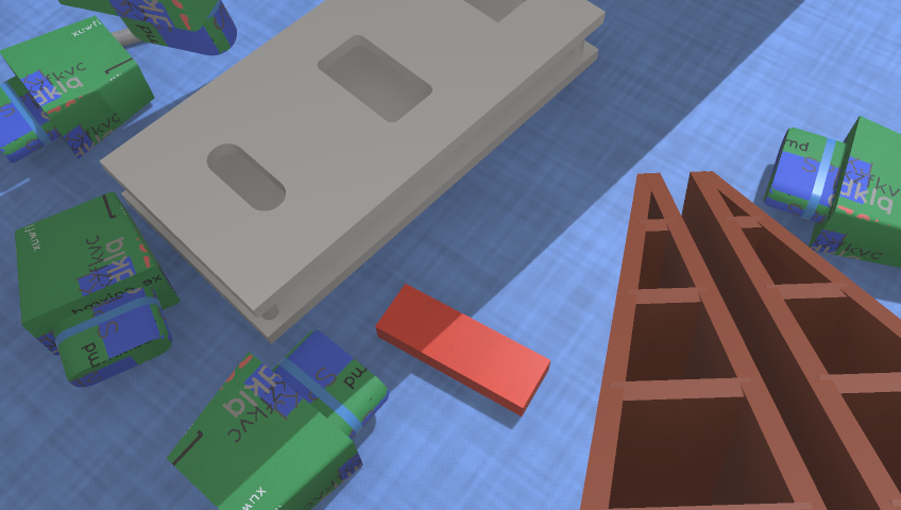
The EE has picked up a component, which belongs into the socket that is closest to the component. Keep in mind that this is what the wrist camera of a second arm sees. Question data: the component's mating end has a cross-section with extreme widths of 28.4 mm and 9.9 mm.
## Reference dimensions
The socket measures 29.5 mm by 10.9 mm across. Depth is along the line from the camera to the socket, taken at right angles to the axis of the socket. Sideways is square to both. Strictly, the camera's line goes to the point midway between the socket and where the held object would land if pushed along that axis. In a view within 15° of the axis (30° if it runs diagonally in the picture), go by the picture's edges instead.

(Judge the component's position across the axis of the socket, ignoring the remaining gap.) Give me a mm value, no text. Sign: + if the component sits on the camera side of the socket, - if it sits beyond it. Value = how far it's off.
-3.9
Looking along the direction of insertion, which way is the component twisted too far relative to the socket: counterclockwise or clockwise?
counterclockwise
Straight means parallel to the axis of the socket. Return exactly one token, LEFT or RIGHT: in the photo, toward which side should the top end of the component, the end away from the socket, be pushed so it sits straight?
RIGHT
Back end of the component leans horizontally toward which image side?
Left
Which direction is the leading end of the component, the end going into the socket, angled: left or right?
right
